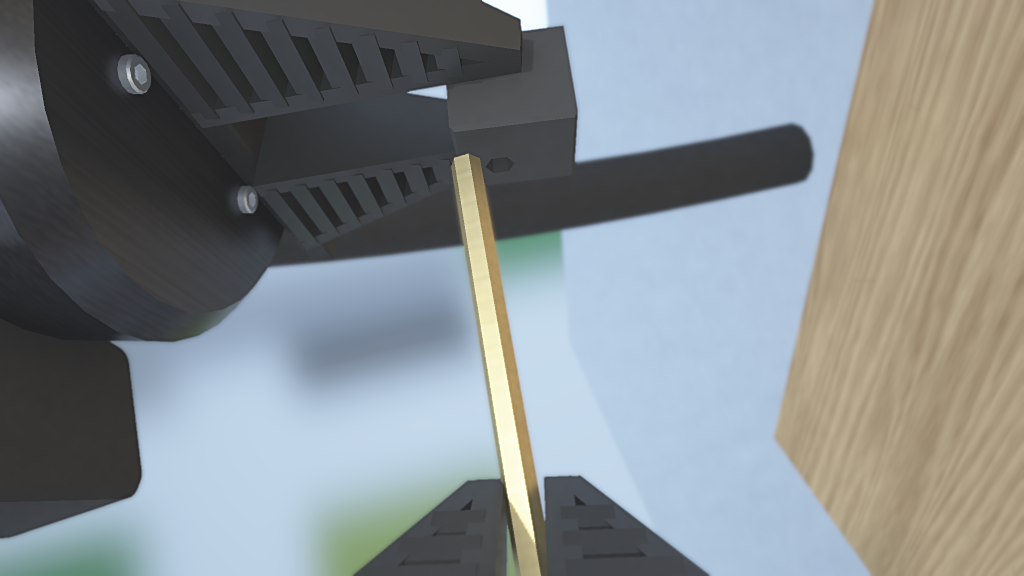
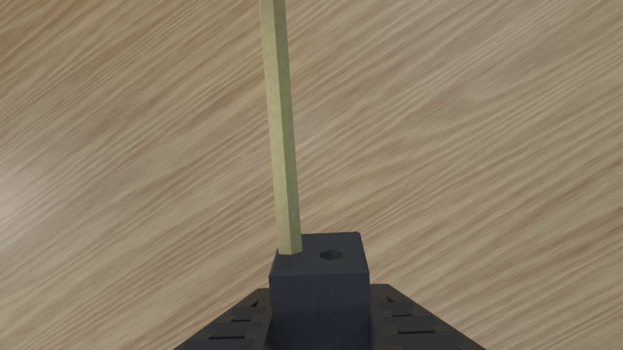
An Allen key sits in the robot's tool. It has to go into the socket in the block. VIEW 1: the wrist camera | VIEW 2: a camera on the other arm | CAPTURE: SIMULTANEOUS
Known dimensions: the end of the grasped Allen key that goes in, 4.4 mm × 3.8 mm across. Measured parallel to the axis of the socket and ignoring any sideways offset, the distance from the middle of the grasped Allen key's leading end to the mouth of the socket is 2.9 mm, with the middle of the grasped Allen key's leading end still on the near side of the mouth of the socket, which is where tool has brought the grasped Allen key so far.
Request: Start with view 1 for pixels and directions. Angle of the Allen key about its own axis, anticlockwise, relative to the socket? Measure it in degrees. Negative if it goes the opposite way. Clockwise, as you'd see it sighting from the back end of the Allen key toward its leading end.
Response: 12

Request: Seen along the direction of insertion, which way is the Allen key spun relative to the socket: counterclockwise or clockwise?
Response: It's spun counterclockwise.

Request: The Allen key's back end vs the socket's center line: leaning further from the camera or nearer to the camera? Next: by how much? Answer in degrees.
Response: 0°

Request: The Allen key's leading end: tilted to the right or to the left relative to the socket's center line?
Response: Left

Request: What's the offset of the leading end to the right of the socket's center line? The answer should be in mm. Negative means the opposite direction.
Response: -5.1

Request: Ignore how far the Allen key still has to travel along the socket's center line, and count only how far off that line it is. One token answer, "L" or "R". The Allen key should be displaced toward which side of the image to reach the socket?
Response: R

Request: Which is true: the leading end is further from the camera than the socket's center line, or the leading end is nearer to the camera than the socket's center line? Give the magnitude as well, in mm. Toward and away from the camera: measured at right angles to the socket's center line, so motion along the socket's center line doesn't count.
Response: Nearer, 6.4 mm

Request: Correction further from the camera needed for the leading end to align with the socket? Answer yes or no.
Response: Yes
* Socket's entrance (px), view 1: x=500, y=165
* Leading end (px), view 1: x=465, y=161
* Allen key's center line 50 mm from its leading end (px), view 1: x=527, y=530
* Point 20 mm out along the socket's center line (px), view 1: x=513, y=285
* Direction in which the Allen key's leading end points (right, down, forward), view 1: [-0.16, -0.91, 0.38]
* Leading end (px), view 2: x=290, y=252
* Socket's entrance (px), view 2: x=331, y=254
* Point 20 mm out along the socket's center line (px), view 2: x=324, y=143
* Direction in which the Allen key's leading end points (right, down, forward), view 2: [0.07, 0.99, 0.13]
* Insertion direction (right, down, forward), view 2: [0.07, 0.98, 0.20]
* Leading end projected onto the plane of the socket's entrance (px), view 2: x=291, y=268
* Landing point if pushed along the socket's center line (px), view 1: x=463, y=144
